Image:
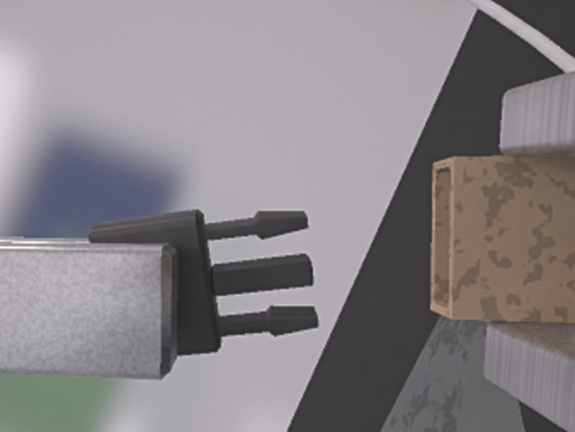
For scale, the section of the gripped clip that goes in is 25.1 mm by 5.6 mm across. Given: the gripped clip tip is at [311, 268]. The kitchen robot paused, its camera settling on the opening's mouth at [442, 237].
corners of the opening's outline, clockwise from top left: [435, 169], [450, 165], [448, 309], [434, 303]
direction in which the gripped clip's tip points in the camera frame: [0.98, -0.13, -0.14]
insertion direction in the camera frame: [0.99, 0.01, -0.11]
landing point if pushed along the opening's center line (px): [437, 271]
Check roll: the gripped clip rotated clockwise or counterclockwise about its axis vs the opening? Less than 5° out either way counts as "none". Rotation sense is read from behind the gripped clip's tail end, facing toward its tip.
clockwise
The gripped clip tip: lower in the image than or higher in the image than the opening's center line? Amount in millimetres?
lower, 6.4 mm
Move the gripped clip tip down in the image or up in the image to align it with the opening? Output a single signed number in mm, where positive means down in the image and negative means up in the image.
-6.4
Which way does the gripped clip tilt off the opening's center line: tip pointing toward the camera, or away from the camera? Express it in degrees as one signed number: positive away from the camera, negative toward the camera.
-2
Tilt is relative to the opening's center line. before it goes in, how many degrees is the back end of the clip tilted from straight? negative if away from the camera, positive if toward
-2°
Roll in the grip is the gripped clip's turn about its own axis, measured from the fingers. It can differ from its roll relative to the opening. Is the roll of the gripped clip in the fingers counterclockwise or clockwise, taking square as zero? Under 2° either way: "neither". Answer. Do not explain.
clockwise
